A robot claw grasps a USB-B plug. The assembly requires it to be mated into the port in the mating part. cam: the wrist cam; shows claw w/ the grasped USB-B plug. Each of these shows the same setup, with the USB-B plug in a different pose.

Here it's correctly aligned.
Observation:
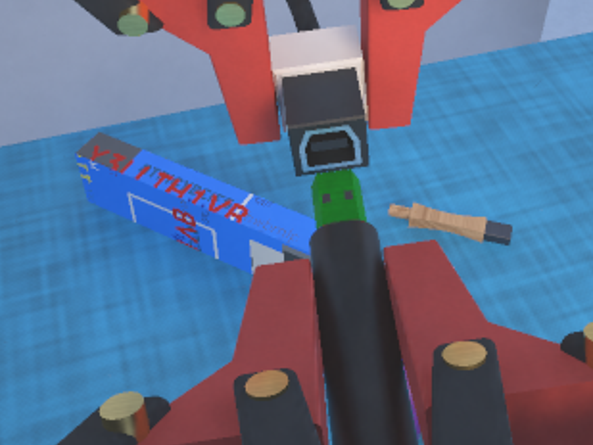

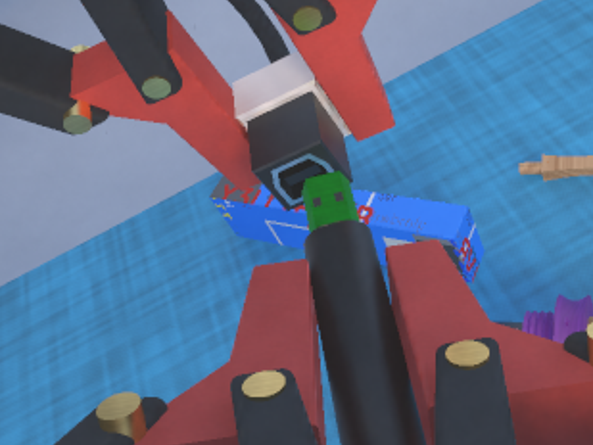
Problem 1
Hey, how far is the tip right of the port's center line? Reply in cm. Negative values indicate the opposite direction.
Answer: +0.34
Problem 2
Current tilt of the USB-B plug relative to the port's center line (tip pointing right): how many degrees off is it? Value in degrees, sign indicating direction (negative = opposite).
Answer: -2
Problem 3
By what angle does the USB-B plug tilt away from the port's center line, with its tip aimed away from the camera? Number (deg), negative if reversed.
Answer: +1
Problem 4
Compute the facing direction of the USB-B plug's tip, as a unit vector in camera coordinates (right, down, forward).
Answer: [-0.18, -0.67, 0.72]

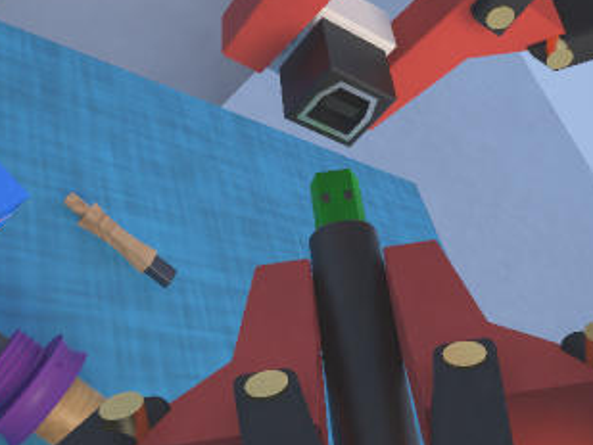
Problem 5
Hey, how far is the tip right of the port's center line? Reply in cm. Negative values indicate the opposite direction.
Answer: -0.30
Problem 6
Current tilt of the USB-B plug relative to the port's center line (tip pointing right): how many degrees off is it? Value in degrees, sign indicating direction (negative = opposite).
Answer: 0
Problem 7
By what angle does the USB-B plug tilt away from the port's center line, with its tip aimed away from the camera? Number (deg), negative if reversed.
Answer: -1
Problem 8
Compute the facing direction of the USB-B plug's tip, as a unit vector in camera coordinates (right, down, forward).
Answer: [-0.13, -0.71, 0.69]

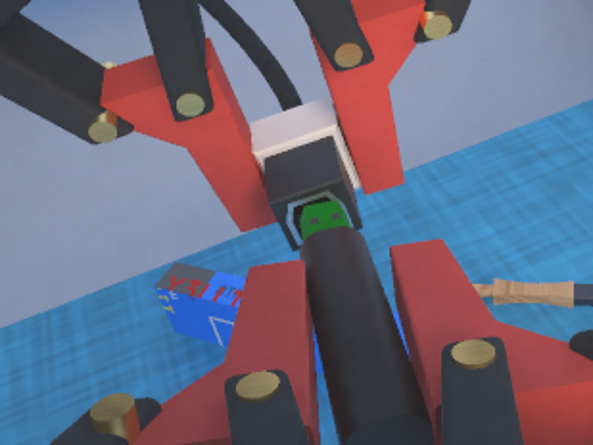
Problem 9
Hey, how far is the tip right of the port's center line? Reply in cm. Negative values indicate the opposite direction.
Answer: +0.10
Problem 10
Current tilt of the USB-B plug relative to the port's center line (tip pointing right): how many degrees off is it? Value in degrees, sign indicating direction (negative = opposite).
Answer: -3
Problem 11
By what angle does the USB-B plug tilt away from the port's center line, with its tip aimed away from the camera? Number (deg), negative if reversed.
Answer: +12
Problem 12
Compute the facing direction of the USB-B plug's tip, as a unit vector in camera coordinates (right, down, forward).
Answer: [-0.16, -0.39, 0.91]
